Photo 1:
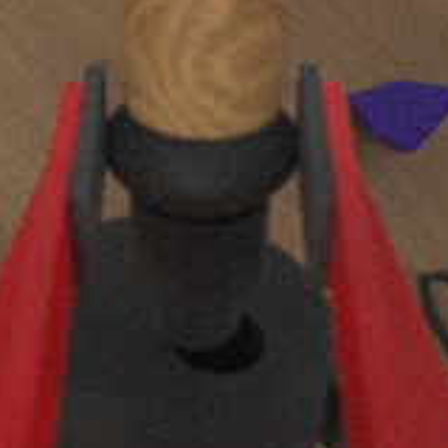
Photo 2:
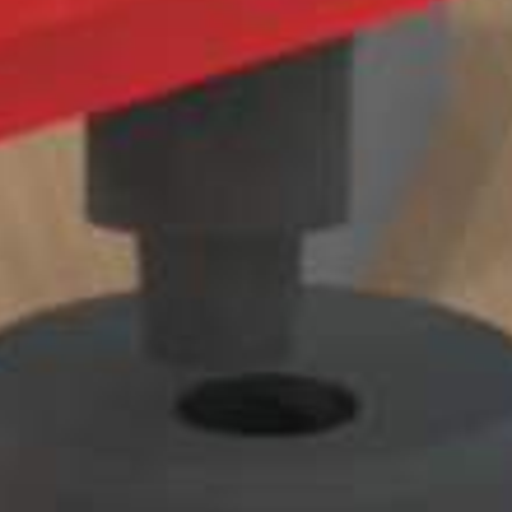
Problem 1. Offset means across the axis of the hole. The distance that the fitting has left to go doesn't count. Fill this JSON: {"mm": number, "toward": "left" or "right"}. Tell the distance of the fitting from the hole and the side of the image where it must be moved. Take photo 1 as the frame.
{"mm": 3, "toward": "right"}
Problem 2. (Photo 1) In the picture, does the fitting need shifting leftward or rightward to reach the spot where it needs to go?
It needs shifting rightward.
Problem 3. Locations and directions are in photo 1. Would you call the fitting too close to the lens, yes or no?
Yes
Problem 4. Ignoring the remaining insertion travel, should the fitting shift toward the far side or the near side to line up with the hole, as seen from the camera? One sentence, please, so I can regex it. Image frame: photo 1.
It should shift toward the far side.
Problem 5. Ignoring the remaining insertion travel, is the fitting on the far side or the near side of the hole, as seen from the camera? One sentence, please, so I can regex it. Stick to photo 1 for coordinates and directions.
It is on the near side.
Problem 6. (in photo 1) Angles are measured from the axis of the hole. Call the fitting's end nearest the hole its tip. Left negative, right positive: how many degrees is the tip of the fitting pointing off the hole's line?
3.7°
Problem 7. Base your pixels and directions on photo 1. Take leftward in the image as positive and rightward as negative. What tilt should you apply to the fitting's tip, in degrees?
3.7°
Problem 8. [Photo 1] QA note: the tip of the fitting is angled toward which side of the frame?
Right
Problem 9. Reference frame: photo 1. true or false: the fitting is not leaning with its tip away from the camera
true
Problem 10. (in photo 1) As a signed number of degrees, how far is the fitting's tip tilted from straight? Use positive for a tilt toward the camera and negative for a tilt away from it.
+4.5°
